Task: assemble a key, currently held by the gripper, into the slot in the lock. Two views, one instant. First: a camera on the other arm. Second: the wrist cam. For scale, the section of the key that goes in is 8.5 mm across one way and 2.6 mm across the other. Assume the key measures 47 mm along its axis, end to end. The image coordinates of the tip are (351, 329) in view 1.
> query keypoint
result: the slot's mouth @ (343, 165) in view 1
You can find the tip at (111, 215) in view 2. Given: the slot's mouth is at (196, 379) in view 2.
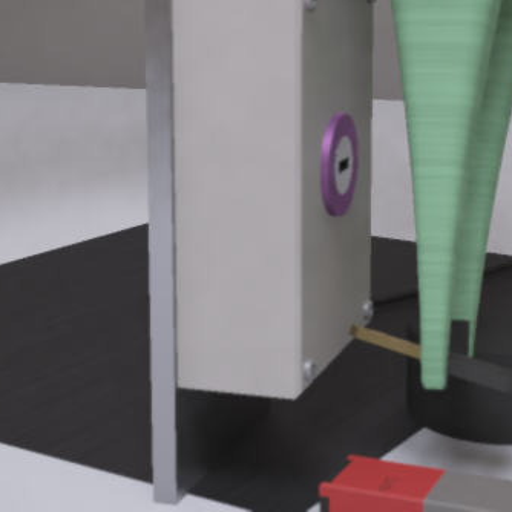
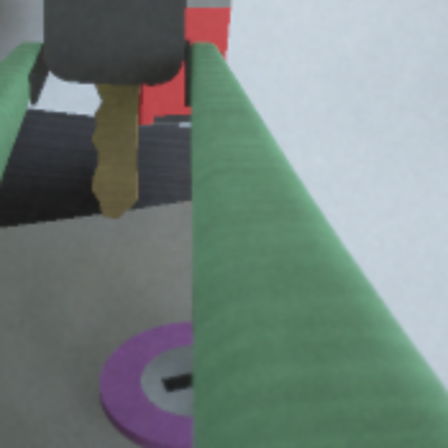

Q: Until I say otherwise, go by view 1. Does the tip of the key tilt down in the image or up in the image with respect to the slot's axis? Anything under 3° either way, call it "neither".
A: Up

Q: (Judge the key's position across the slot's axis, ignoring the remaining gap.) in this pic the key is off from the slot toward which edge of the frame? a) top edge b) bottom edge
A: b

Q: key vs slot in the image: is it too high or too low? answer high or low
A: low

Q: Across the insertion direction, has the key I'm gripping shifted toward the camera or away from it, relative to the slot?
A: It has shifted away from the camera.

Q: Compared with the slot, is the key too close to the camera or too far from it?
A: Too far

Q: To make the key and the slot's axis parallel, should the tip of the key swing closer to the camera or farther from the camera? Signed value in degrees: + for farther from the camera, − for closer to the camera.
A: -3

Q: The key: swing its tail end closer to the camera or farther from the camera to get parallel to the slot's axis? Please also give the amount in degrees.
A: Farther, 3°

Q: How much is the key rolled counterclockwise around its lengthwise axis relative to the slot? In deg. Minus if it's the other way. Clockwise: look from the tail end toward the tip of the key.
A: -17
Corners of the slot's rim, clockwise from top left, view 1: (338, 162), (348, 156), (348, 167), (338, 174)
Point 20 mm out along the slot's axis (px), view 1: (422, 169)
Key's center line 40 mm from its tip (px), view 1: (498, 377)
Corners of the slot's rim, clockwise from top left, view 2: (160, 378), (224, 365), (231, 379), (166, 393)
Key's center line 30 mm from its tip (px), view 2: (114, 46)
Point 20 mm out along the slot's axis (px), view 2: (195, 258)
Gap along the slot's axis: 1.8 mm
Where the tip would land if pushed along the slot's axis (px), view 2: (111, 224)
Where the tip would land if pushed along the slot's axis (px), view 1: (344, 328)
